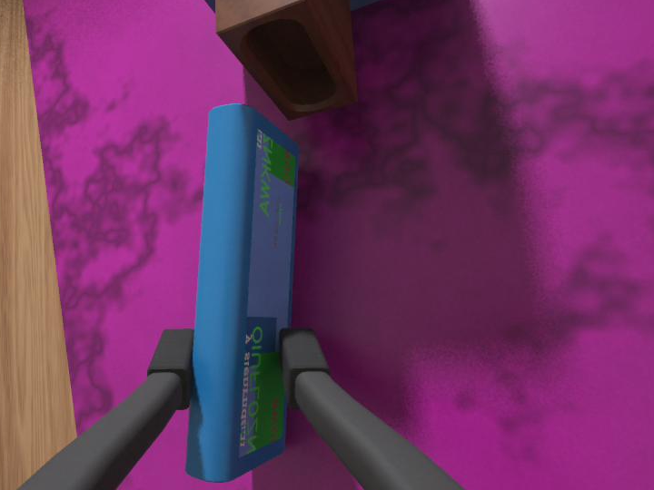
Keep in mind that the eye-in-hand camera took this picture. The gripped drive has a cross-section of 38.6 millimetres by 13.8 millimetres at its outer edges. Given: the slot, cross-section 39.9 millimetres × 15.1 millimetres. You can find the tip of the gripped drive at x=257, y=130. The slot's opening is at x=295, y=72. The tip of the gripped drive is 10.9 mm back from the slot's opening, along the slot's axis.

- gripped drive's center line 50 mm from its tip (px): x=248, y=300
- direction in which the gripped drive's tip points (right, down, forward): [0.06, -0.99, 0.09]
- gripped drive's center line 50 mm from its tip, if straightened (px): x=262, y=299
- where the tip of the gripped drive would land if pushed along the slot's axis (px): x=256, y=97
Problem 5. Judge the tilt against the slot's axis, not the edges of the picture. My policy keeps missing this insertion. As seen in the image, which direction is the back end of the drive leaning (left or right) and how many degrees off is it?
Left, 5 degrees
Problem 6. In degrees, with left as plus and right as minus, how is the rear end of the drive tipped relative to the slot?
+5°
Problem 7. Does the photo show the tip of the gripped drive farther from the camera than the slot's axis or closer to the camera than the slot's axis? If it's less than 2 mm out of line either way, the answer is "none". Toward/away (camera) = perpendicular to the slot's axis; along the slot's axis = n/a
farther
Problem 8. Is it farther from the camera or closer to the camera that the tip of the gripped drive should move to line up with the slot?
closer
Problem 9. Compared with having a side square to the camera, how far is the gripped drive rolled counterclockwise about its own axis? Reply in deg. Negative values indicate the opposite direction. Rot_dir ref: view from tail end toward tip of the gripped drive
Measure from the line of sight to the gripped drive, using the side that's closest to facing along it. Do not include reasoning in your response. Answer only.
29
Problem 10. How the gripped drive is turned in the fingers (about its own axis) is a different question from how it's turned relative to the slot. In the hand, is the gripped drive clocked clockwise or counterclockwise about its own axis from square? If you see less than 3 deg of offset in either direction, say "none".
counterclockwise
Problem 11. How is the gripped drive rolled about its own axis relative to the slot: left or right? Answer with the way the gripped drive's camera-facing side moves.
left
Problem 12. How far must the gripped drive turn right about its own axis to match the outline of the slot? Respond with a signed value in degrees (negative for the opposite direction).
3
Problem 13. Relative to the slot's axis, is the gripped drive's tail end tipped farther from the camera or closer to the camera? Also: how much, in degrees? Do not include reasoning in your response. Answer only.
farther, 7 deg
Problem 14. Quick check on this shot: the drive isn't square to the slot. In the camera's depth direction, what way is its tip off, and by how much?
Toward the camera, 7°
